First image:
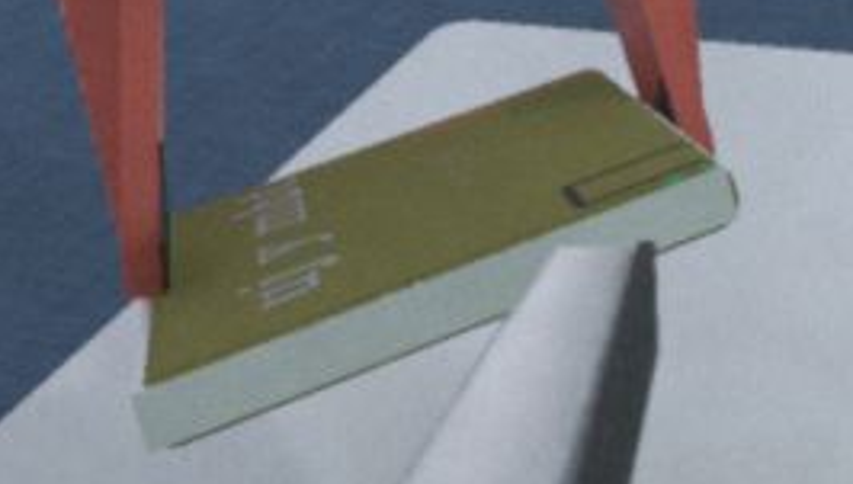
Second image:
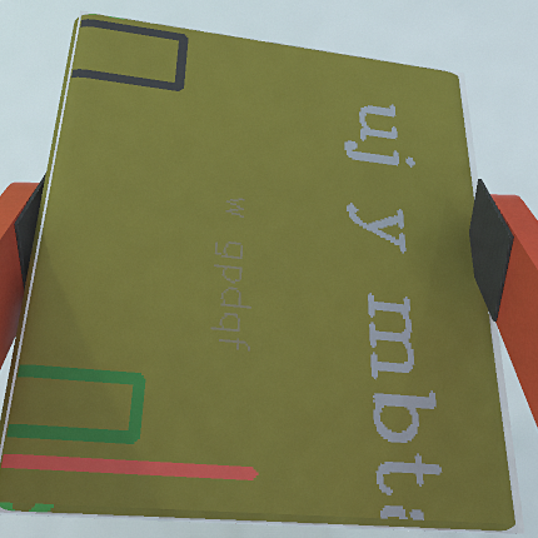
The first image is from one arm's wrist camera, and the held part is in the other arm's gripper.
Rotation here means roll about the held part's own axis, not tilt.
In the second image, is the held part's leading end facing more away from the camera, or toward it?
Away

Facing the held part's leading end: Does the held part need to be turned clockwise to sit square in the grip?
Yes

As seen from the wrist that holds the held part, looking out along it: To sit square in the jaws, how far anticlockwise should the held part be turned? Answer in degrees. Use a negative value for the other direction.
12.7

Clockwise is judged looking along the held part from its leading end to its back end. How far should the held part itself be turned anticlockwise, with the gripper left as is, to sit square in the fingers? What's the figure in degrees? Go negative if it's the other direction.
-12.7

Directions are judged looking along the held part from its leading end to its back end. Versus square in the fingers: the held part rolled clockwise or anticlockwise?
Anticlockwise
